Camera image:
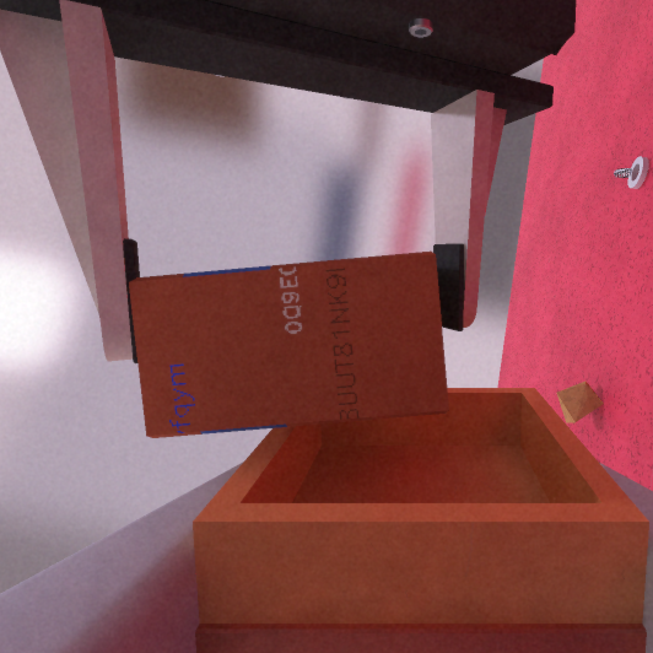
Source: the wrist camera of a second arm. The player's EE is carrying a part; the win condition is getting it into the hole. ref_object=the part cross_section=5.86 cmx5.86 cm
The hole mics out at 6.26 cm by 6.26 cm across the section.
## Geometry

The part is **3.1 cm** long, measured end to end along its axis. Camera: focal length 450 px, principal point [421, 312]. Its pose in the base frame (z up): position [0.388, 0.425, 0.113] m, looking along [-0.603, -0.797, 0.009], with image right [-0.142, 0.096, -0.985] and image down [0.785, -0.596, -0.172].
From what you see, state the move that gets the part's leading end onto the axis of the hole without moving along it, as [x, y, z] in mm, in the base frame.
[2.3, 8.1, -23.4]
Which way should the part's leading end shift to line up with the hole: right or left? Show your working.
Leading end at [329, 393], hole at [421, 432]
Gap along the axis ≈ 7.2 mm
Pushed straight in, it lands at [330, 420]
Its miss has a component of 90.2 px left
Scale that way ≈ 4.02 px/mm
Offset = 90.2 / 4.02 = 22.4 mm
Final answer: right
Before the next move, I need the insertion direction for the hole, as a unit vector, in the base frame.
[0.70, -0.69, -0.17]
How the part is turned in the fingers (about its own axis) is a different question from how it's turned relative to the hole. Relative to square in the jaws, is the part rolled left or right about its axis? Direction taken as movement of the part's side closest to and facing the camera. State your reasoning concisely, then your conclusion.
Across its leading end, its midline runs from [219, 402] to [440, 383]
Square in the fingers, that would run from [207, 416] to [425, 375]
So it's rolled about 30° left
Final answer: left
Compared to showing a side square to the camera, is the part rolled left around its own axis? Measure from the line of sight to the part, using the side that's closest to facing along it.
yes
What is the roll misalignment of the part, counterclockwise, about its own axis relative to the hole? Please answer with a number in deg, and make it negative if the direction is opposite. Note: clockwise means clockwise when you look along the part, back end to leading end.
0
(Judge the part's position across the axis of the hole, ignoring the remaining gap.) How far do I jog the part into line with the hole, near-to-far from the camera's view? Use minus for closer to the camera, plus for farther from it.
-10.6 mm
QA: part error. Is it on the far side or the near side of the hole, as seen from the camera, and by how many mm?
Far side, 10.6 mm
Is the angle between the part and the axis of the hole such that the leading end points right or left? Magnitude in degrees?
right, 5°
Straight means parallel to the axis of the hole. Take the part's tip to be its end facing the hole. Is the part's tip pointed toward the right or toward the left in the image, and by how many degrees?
Toward the right, 5°
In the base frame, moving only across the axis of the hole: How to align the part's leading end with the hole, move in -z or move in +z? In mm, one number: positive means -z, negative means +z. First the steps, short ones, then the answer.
Move right ≈ 22.4 mm, along [-0.22, 0.02, -0.98]
Move away from the camera ≈ -10.6 mm, along [-0.68, -0.72, 0.14]
z: 22.4 × -0.98 + -10.6 × 0.14 = -23.4 mm
Final answer: +23.4
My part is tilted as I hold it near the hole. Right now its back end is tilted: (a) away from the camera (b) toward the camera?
a
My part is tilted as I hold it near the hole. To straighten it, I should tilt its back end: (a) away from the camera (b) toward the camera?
b
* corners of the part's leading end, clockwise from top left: [153, 438], [260, 381], [437, 365], [445, 413]
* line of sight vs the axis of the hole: 68°
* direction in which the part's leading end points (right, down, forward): [0.09, 1.00, 0.04]
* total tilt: 7°
